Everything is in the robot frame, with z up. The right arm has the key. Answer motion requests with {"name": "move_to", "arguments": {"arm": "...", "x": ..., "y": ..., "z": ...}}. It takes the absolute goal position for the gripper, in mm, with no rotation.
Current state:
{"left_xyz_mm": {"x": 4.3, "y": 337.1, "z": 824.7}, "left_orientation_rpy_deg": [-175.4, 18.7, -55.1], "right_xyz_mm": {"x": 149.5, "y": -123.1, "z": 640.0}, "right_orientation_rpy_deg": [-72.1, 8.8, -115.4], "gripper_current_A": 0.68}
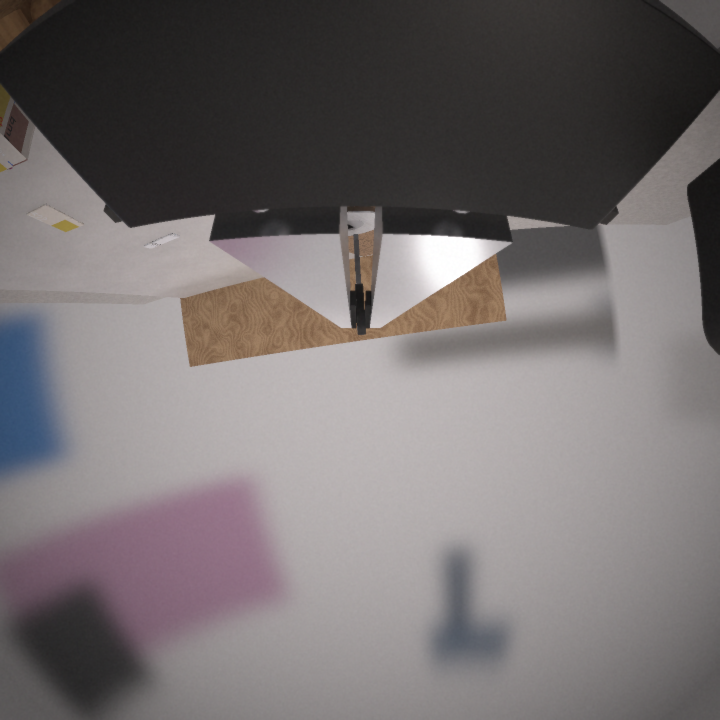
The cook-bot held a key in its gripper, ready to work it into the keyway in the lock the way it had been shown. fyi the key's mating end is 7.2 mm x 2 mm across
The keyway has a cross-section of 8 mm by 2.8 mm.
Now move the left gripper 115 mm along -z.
{"name": "move_to", "arguments": {"arm": "left", "x": 4.3, "y": 337.1, "z": 709.7}}
